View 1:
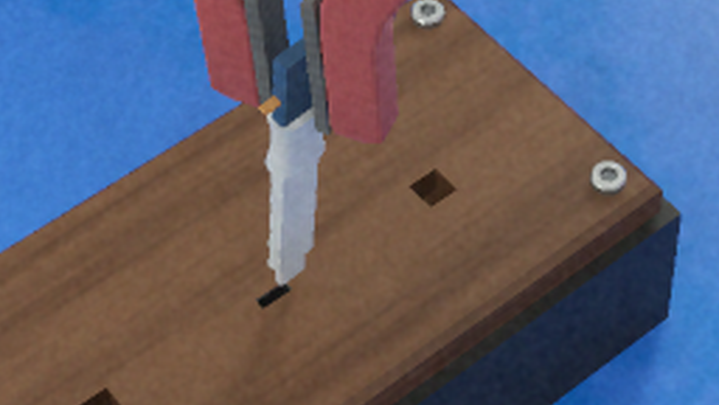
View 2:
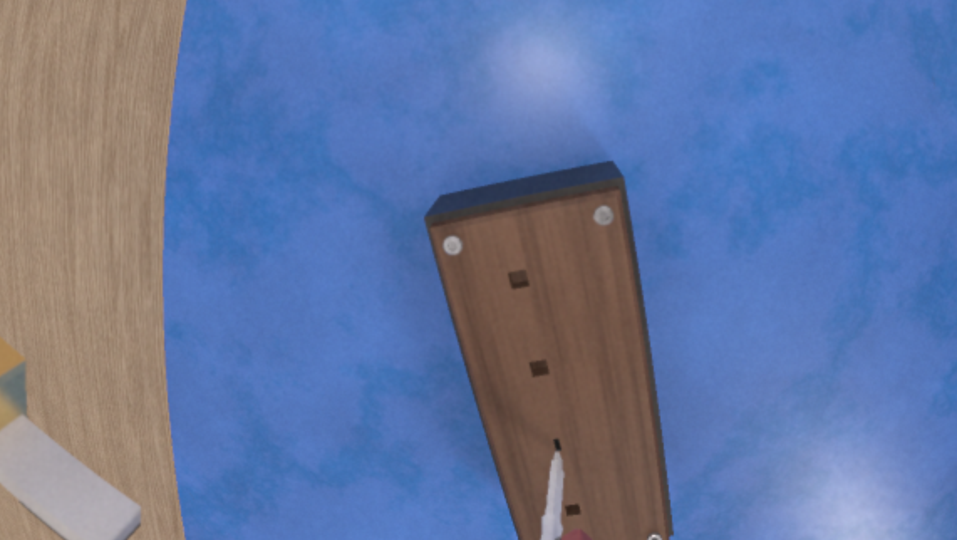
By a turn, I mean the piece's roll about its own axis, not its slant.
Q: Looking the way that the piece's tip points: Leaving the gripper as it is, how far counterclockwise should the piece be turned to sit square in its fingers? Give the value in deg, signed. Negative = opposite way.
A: 20

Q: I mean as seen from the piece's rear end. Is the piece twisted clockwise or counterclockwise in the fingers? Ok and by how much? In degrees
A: 20° clockwise
